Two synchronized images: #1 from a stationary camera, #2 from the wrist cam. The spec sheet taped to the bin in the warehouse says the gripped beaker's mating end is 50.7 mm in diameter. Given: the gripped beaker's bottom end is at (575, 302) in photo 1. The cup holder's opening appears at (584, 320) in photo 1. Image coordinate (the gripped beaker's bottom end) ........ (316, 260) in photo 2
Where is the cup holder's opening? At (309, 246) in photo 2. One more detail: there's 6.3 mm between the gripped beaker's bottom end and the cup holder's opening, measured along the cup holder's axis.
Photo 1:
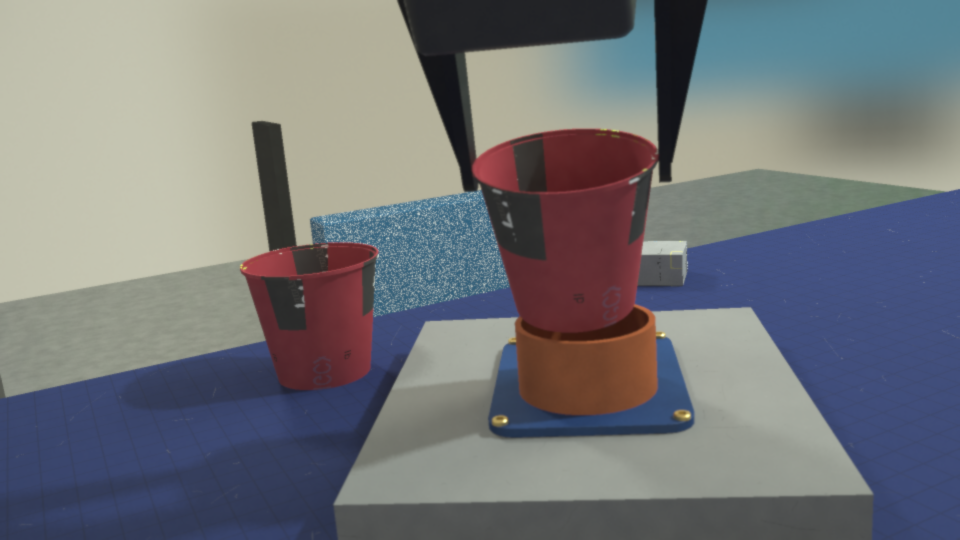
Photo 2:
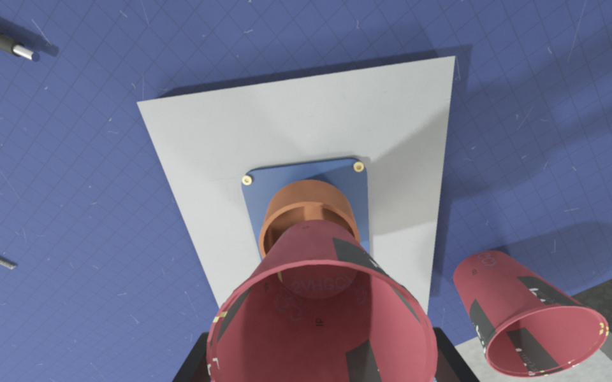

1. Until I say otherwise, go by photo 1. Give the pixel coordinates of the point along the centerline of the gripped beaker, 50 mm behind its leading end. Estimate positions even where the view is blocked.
(567, 194)

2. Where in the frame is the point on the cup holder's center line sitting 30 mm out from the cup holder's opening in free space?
(580, 251)

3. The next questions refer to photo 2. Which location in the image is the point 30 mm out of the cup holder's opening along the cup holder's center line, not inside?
(309, 285)

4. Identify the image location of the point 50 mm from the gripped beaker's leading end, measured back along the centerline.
(319, 327)

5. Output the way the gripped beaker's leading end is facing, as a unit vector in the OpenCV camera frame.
[0.02, -0.23, 0.97]

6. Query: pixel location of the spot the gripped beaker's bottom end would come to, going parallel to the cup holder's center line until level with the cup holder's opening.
(316, 253)

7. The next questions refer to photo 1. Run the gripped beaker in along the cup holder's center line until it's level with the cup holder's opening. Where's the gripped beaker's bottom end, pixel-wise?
(576, 316)

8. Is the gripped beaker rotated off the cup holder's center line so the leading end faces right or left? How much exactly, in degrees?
Right, 1 deg

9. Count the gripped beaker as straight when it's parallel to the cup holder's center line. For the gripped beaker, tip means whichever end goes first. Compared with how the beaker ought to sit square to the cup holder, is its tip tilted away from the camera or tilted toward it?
Away from the camera

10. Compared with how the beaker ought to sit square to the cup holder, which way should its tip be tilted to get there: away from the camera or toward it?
Toward it

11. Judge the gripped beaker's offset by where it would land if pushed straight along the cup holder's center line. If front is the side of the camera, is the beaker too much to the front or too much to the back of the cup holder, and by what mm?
Too much to the back, 6 mm.

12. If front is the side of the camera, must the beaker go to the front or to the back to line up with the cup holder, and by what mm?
To the front, 6 mm.
